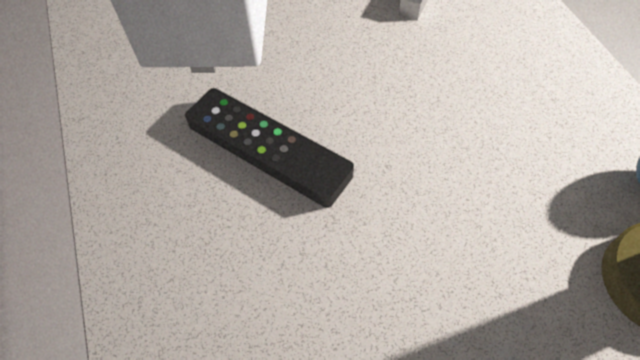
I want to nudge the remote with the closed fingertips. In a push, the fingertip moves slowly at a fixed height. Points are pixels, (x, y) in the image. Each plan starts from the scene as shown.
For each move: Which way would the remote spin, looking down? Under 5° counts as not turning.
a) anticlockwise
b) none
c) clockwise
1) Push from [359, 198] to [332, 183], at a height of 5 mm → b
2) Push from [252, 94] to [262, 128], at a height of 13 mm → a
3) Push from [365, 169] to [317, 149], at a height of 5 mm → b
